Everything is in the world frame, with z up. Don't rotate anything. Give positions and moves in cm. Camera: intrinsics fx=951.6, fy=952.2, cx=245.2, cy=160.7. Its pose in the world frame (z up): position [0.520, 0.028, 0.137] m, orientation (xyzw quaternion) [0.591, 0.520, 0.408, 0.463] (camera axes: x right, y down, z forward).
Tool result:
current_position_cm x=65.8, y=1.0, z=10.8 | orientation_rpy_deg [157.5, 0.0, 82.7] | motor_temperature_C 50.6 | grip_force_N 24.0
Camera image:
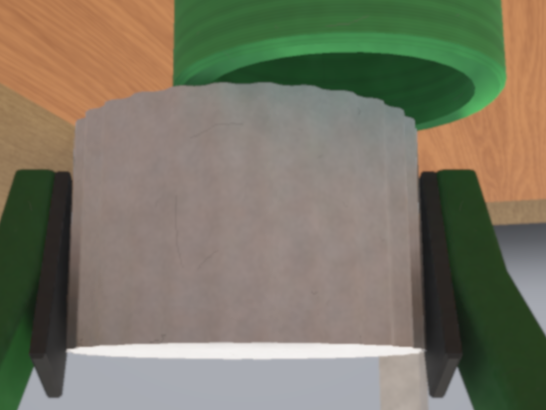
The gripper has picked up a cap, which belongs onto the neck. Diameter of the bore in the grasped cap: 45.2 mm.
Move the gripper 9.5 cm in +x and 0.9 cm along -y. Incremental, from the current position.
x=9.5, y=-0.9, z=0.0

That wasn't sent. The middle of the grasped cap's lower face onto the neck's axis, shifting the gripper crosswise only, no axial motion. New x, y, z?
x=64.5, y=2.4, z=10.8
